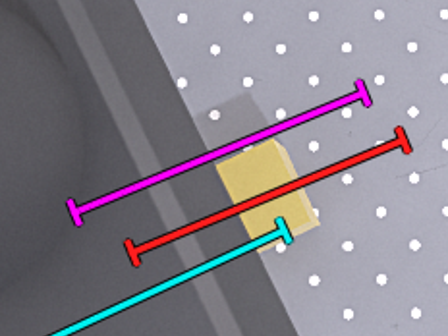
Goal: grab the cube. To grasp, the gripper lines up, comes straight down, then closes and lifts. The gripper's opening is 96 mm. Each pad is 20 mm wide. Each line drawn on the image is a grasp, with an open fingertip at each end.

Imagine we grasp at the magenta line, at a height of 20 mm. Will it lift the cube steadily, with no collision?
Yes
